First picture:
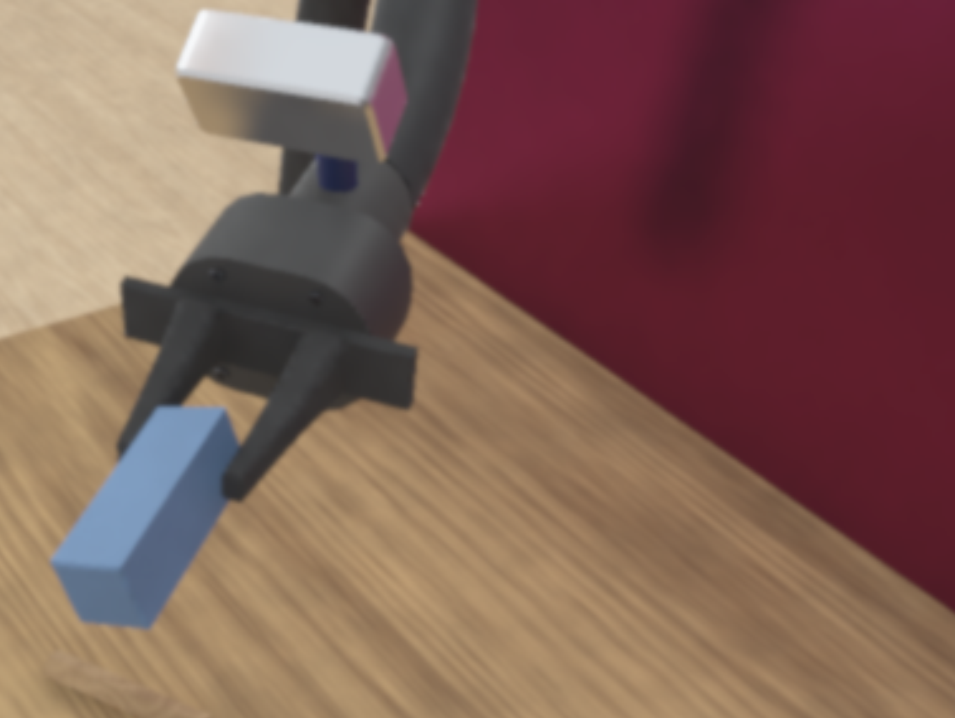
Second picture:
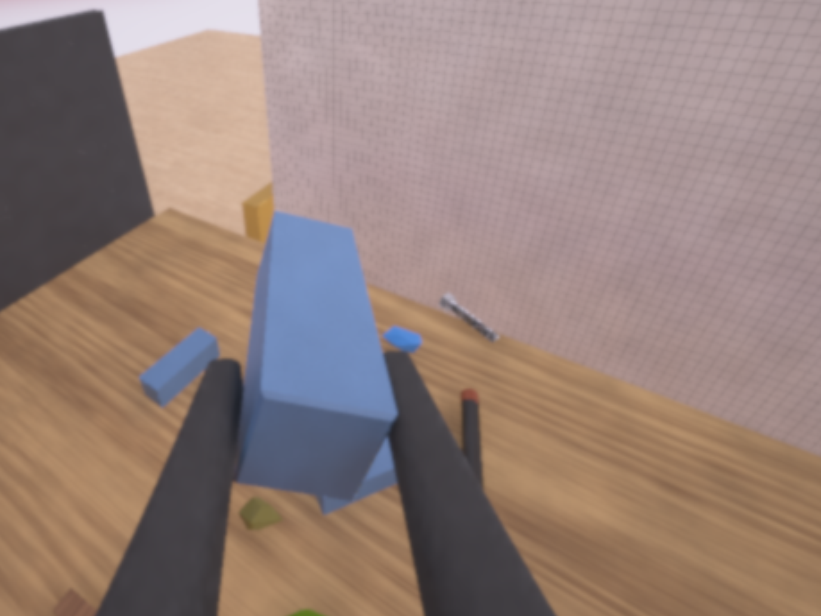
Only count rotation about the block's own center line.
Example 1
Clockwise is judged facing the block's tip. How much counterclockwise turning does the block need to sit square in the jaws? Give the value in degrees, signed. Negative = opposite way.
-18
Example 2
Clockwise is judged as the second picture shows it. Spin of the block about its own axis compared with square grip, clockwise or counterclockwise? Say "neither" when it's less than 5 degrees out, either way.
Clockwise
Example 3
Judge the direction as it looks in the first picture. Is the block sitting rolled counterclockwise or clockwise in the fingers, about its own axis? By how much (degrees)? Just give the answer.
Counterclockwise, 18 degrees
